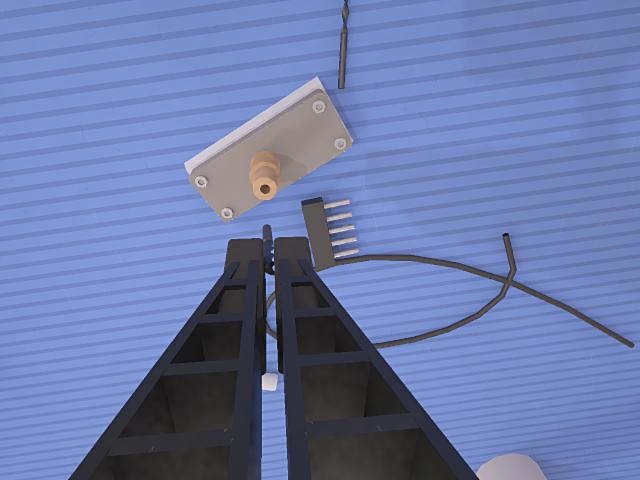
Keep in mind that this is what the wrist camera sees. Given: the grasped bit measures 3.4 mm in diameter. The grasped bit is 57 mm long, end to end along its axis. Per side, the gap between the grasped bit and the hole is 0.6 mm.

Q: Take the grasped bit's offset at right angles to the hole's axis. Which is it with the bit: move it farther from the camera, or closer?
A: Move it closer to the camera, 1.7 mm.
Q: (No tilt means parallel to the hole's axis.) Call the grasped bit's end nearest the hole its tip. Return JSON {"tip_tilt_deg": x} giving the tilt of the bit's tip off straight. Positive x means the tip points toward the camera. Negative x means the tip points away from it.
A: {"tip_tilt_deg": -18}
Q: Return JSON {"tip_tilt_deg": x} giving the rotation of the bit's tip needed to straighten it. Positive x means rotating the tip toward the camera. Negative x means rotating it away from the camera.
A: {"tip_tilt_deg": 18}
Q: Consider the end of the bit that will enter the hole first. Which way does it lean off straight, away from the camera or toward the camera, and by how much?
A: Away from the camera, 18°
